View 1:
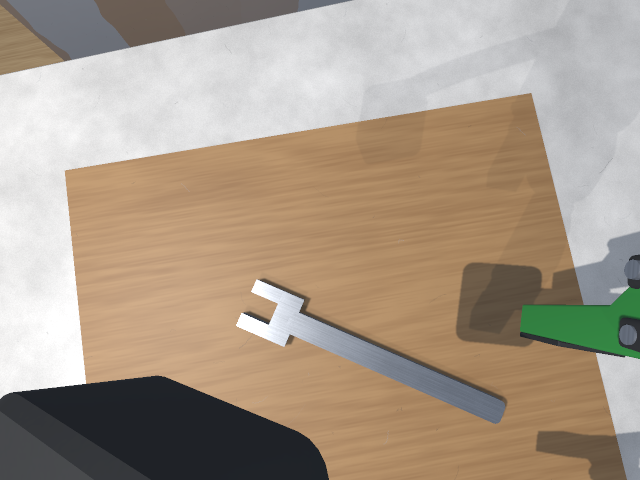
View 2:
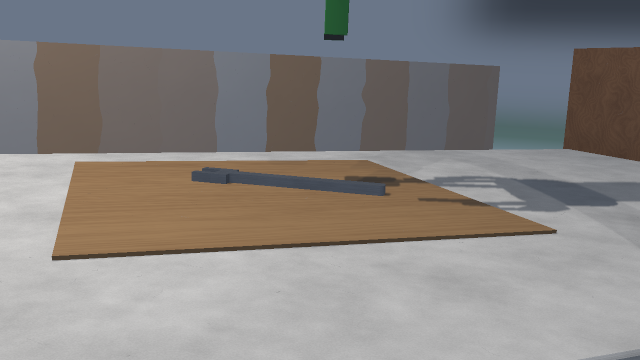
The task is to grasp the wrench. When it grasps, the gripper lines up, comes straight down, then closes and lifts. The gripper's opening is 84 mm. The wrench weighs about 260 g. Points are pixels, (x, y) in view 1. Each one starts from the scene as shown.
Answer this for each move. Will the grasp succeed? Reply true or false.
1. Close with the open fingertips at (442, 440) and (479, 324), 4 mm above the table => true
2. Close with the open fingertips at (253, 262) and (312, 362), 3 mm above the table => true
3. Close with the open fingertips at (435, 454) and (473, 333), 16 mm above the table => false
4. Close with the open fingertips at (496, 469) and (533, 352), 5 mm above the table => false
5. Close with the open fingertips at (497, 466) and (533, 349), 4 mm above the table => false
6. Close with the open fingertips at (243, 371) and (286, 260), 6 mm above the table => true
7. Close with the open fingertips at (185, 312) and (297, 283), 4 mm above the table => false
